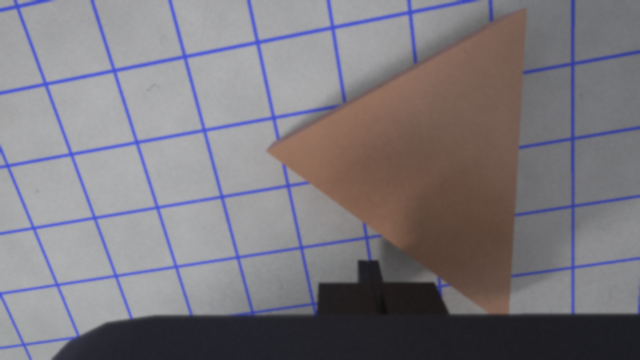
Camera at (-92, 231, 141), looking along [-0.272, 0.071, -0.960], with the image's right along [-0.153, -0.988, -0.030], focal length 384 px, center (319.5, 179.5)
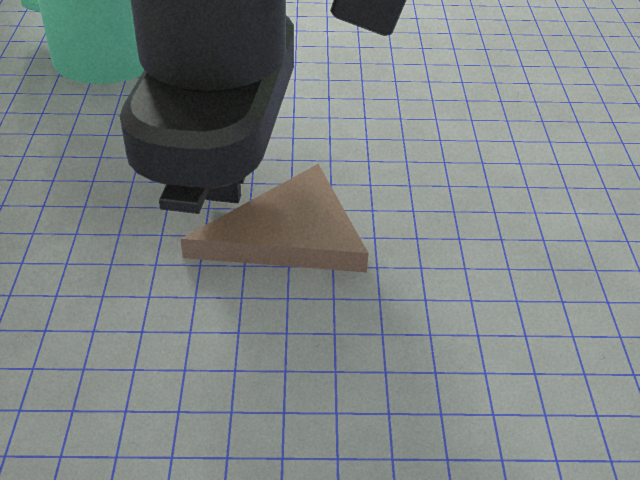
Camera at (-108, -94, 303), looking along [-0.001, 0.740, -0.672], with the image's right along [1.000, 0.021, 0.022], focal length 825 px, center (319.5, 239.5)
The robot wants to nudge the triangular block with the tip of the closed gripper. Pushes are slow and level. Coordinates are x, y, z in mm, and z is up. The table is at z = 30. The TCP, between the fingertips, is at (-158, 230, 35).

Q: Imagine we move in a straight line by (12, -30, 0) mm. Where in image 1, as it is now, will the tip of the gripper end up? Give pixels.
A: (464, 237)

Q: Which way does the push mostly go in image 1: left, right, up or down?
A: right

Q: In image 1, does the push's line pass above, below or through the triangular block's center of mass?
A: Below it

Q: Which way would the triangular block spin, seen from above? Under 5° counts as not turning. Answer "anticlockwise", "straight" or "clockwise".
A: anticlockwise

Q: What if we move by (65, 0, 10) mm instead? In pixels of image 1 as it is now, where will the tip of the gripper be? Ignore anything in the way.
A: (338, 69)

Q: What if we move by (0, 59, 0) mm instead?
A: (184, 305)
